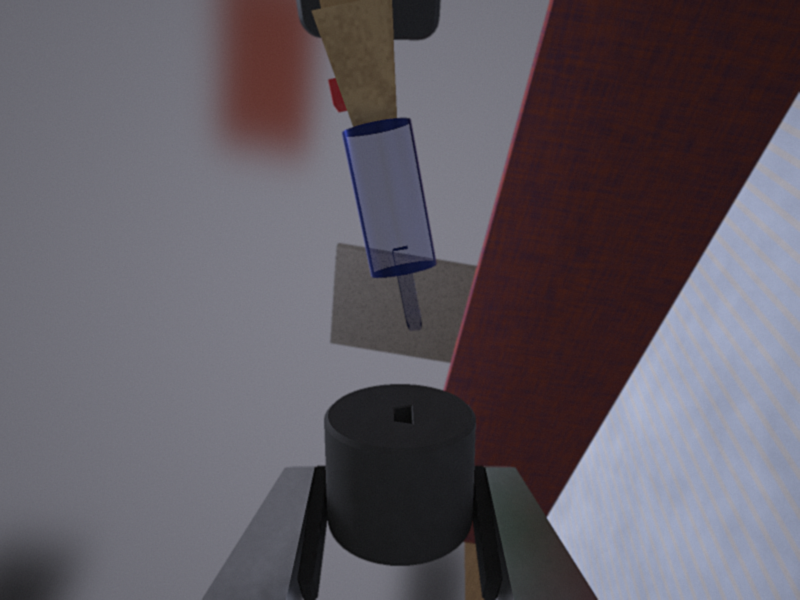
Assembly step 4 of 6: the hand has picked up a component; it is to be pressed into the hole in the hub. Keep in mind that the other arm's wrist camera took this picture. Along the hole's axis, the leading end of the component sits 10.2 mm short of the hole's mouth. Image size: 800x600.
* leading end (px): [415, 327]
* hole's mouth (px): [403, 413]
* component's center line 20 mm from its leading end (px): [389, 192]
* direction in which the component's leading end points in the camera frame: [0.19, 0.96, 0.20]
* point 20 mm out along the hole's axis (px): [403, 270]
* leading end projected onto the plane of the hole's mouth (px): [414, 391]
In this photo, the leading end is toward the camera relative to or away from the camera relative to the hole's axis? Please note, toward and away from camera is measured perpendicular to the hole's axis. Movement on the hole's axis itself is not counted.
away
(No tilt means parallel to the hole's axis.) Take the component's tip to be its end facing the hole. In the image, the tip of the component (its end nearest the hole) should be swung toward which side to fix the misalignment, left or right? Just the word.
left
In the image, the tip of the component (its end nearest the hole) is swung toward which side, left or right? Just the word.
right
